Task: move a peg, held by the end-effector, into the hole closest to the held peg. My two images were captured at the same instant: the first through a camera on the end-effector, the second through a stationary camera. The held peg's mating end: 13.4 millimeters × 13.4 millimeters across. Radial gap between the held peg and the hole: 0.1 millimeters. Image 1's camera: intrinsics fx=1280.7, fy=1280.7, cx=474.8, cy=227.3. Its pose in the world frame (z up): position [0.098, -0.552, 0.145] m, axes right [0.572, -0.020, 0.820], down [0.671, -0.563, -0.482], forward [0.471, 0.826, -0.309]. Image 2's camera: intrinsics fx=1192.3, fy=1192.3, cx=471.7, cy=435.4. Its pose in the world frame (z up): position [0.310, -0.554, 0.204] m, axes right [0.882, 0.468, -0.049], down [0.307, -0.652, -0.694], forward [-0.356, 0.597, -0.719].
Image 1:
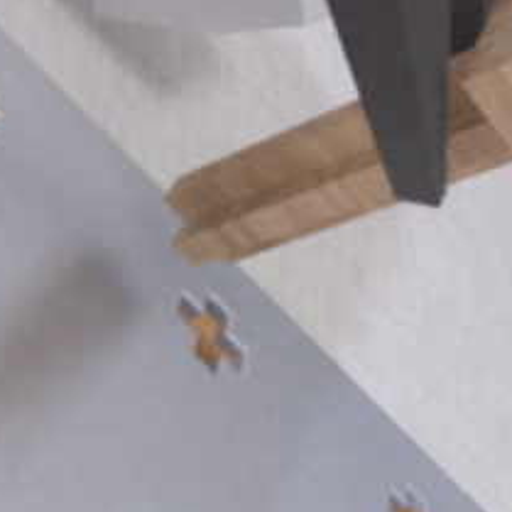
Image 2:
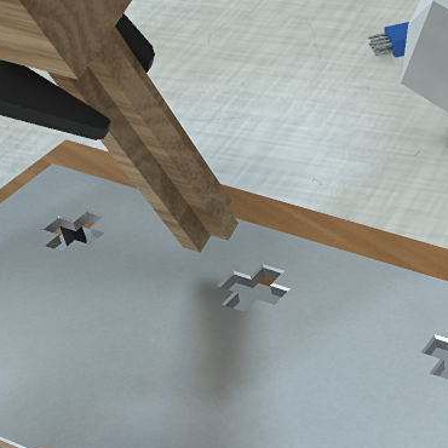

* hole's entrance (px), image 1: (214, 333)
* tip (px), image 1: (202, 221)
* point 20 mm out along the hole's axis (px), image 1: (324, 267)
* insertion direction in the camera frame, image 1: [-0.82, 0.48, 0.31]
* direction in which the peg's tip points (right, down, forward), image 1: [-0.77, 0.25, 0.59]
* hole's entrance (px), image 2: (253, 287)
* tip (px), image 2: (207, 223)
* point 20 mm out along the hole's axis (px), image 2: (234, 206)
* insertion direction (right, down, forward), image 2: [0.05, 0.69, 0.72]
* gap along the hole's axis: 9 mm
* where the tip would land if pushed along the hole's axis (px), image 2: (215, 257)
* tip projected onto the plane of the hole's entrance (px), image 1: (156, 251)
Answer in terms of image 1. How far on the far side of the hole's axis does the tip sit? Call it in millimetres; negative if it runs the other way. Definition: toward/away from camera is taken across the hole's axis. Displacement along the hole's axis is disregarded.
-1
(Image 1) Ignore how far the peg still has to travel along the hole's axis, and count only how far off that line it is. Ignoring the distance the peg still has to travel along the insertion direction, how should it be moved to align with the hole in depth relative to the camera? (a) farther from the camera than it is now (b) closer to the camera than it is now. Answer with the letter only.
a
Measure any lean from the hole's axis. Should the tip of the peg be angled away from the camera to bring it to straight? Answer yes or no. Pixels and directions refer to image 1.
no
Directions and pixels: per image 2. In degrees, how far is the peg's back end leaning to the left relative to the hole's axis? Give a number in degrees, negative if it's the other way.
15
